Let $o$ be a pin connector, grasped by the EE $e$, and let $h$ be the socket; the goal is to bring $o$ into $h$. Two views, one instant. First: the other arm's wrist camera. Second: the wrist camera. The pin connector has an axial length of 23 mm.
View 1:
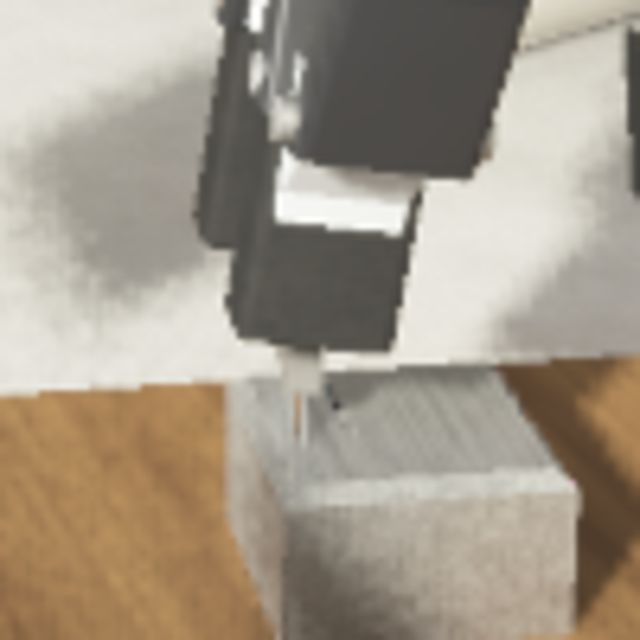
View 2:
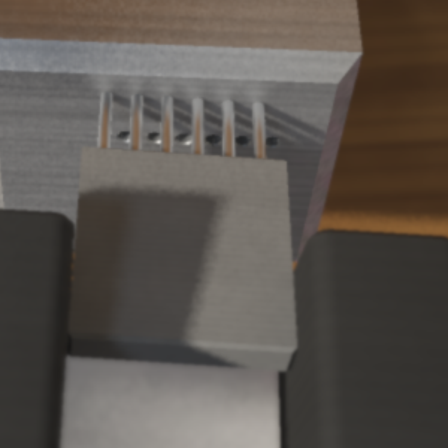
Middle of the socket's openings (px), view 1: [339, 410]
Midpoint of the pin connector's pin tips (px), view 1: [293, 418]
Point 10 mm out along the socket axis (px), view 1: [341, 327]
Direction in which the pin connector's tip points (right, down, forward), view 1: [0.03, 0.95, 0.32]
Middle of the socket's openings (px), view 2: [198, 139]
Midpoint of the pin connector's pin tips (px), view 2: [182, 100]
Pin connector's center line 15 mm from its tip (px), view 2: [181, 255]
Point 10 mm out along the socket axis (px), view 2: [198, 237]
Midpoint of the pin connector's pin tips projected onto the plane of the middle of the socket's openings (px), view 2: [182, 99]
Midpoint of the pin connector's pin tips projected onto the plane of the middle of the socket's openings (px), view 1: [293, 419]

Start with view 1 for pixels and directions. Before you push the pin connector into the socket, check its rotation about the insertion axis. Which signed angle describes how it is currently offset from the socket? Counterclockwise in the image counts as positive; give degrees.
-2.7°

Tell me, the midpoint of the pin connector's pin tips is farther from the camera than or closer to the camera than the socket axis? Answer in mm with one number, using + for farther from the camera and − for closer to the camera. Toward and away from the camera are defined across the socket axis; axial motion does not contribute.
-2.9

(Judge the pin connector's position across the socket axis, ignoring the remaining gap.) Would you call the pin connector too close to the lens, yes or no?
Yes

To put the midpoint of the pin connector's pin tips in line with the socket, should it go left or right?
Right

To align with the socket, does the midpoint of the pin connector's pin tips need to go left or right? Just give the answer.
Right
